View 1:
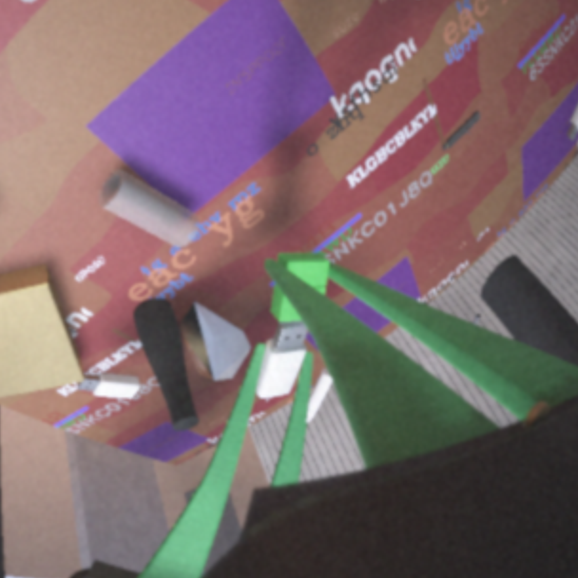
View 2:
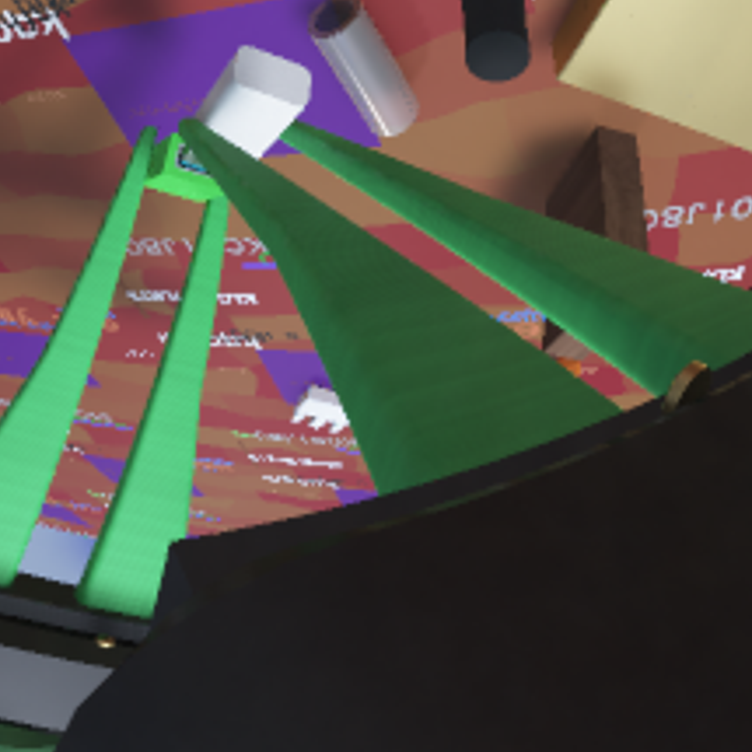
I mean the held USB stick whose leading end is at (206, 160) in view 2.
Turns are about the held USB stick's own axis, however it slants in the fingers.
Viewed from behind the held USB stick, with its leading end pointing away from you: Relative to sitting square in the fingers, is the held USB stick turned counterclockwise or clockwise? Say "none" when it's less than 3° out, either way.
clockwise

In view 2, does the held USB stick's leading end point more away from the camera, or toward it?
away

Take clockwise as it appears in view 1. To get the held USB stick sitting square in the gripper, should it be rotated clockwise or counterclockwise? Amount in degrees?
24.3° clockwise
